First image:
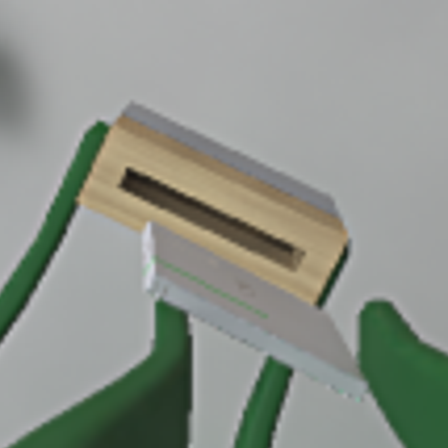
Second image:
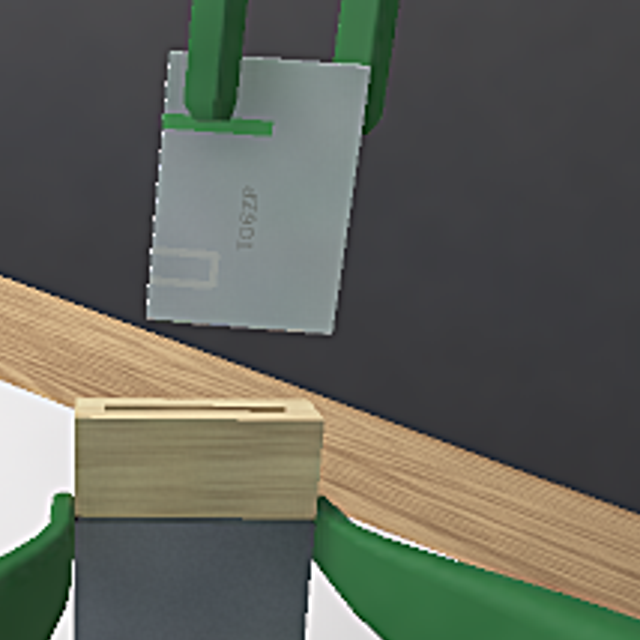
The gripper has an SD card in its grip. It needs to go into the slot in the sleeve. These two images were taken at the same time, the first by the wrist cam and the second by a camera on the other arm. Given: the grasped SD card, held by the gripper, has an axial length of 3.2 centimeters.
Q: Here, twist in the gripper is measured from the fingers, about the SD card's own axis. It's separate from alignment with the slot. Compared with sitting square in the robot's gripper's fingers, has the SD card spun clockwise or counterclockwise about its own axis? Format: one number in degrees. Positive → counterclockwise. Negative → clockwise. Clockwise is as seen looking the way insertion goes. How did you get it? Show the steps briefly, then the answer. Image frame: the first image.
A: Across its leading end, its midline runs from (231,281) to (239,266)
Square in the fingers, that would run from (235,282) to (235,265)
So it's rolled about 27° clockwise
So: -27
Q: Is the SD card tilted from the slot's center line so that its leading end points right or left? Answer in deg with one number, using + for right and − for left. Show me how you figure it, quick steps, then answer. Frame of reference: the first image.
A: Leading end at (235,273)
30 mm back along its center line: (256,333)
If it were straight, that would be at (235,334)
The difference has a component of 20.9 px right
At about 10.15 px/mm, that's 20.9 / 10.15 = 2.1 mm
Its back end leans asin(2.1 / 30) = 4° that way, so its leading end points left
So: -4
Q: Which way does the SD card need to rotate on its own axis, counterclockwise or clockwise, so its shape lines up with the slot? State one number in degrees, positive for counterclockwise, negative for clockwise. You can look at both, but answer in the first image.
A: 3
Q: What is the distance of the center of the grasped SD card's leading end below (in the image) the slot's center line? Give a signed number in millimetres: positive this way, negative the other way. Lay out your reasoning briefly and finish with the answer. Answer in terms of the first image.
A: Leading end at (235,273), slot at (211,219)
Gap along the axis ≈ 11.7 mm
Pushed straight in, it lands at (235,255)
Its miss has a component of 35.3 px down in the image
Scale that way ≈ 7.82 px/mm
Offset = 35.3 / 7.82 = 4.5 mm
So: 4.5
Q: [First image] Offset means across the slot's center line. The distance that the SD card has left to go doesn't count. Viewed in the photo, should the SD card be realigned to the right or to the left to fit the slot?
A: Left
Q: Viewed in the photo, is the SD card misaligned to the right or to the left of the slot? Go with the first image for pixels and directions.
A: Right
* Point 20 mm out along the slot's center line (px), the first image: (209,248)
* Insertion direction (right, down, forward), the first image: [0.09, -0.22, 0.97]
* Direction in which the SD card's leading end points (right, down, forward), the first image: [0.02, -0.22, 0.98]
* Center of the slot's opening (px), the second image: (196,408)
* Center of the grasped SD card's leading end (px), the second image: (238,326)
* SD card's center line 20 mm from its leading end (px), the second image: (257,164)
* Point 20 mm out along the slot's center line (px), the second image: (203,258)
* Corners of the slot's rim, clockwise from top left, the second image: (104,404), (285,406), (289,412), (104,410)
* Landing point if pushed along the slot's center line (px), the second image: (232,414)
